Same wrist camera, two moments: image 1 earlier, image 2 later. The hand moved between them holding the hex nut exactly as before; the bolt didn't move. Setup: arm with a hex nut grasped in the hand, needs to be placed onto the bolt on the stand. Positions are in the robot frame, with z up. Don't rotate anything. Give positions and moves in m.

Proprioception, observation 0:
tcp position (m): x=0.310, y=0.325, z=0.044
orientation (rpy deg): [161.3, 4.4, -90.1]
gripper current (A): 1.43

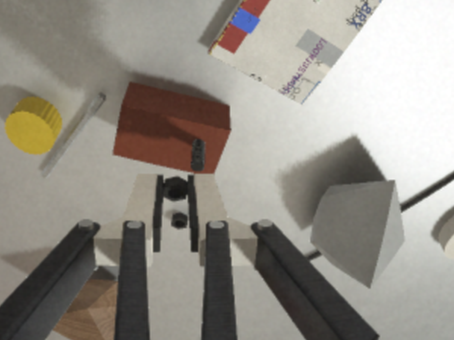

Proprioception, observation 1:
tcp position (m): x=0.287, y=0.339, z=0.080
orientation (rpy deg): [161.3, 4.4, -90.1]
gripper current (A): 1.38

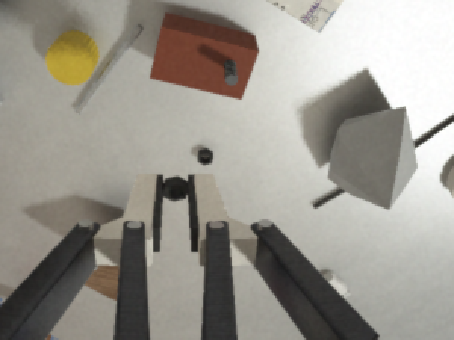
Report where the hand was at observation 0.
x=0.310, y=0.325, z=0.044
